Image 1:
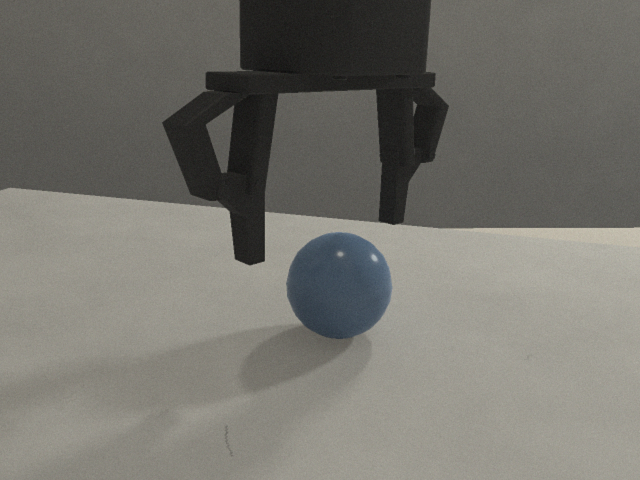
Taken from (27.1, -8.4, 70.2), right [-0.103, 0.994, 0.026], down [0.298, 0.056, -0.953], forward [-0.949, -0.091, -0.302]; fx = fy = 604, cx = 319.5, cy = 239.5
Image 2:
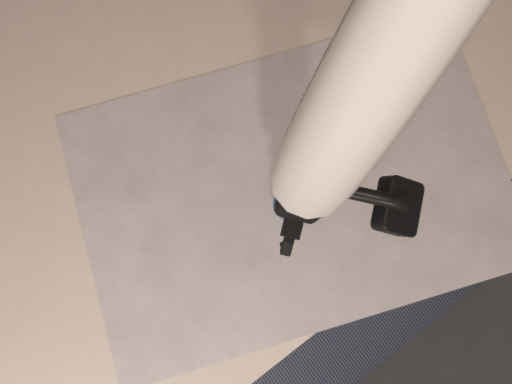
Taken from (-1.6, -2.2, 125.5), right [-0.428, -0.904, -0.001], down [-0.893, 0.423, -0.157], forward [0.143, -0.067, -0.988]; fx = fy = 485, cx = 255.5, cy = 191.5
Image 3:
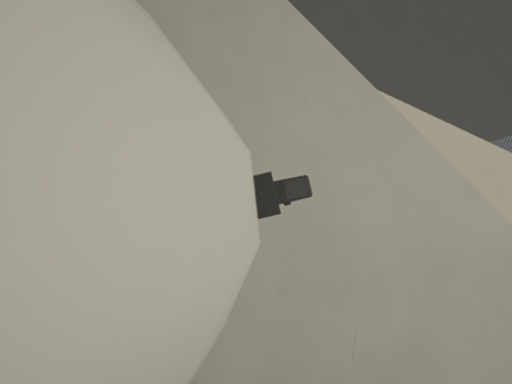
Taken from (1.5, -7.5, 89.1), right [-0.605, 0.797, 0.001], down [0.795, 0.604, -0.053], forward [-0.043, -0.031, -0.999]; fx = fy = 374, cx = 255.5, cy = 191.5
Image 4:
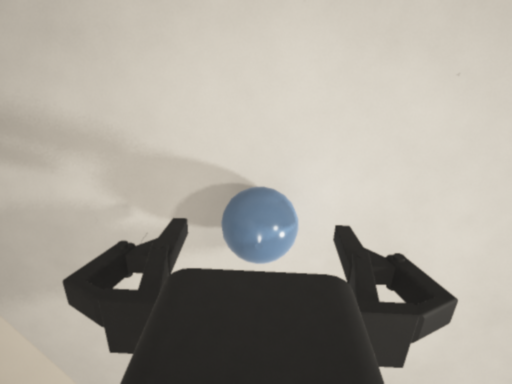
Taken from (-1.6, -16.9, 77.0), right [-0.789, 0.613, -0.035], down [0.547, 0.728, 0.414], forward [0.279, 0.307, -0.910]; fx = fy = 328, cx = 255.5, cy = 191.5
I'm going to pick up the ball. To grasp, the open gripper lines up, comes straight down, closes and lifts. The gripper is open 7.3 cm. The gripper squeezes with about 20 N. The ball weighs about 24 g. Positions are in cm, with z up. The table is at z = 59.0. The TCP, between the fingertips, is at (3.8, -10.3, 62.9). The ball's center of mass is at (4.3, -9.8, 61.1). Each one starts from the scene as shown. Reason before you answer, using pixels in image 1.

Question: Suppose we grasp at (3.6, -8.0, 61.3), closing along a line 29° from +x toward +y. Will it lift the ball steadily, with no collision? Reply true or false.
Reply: Open fingertips: (344, 251) and (431, 313)
Their height above the table: 2.3 cm
Way in: clear.
The fingers overlap it by 1.5 cm from their tips.
They meet a corner or a slope.
That's too steep for friction to hold.
Answer: false

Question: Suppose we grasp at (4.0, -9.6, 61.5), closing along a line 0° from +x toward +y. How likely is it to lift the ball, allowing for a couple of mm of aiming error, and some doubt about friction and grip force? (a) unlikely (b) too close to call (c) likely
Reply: Open fingertips: (336, 310) and (349, 246)
Their height above the table: 2.5 cm
Way in: clear.
The fingers overlap it by 1.7 cm from their tips.
Width at the pads: 4.1 cm
Once gripped, the pads press on it about 10° from head-on.
Weight: about 24 g
Center of mass: (339, 285), 0.2 cm horizontally from the middle of where it's gripped
The pads can hold that.
Answer: c

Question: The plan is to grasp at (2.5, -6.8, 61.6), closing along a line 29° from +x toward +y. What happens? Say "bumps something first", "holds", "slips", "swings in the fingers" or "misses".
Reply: Open fingertips: (372, 240) and (464, 296)
Their height above the table: 2.6 cm
Way in: clear.
Between the pads: nothing. They close 1.0 cm to the side of it.
Answer: misses

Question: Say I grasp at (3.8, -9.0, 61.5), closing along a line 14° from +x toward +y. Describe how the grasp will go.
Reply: Open fingertips: (343, 244) and (378, 308)
Their height above the table: 2.5 cm
Way in: clear.
The fingers overlap it by 1.7 cm from their tips.
Width at the pads: 3.9 cm
Once gripped, the pads press on it about 15° from head-on.
Weight: about 24 g
Center of mass: (339, 285), 0.8 cm horizontally from the middle of where it's gripped
The pads can hold that.
Answer: It's held firmly, and lifts cleanly.

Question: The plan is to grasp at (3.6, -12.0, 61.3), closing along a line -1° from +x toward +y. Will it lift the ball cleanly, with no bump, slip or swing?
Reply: Open fingertips: (269, 307) and (300, 245)
Their height above the table: 2.3 cm
Way in: clear.
The fingers overlap it by 1.0 cm from their tips.
They only catch its edge, so the first finger pushes it aside.
Answer: No

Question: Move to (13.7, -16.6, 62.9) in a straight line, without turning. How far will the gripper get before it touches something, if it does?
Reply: Path of the gripper's tip: (328, 238) to (52, 338)
Height above the table: 3.9 cm to 3.9 cm
After 2.7 cm, a finger hits the ball at (358, 237).
Answer: About 2.7 cm

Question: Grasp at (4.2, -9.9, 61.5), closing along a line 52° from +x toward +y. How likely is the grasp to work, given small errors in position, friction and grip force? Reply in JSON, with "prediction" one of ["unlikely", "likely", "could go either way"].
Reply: Open fingertips: (276, 253) and (411, 301)
Their height above the table: 2.5 cm
Way in: clear.
The fingers overlap it by 1.8 cm from their tips.
Width at the pads: 4.1 cm
Once gripped, the pads press on it about 10° from head-on.
Weight: about 24 g
Center of mass: (339, 285), 0.1 cm horizontally from the middle of where it's gripped
The pads can hold that.
Answer: {"prediction": "likely"}

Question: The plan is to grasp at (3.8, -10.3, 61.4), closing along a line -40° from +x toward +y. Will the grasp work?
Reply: Open fingertips: (258, 296) and (383, 254)
Their height above the table: 2.4 cm
Way in: clear.
The fingers overlap it by 1.8 cm from their tips.
Width at the pads: 4.0 cm
Once gripped, the pads press on it about 15° from head-on.
Weight: about 24 g
Center of mass: (339, 285), 0.8 cm horizontally from the middle of where it's gripped
The pads can hold that.
Answer: Yes.
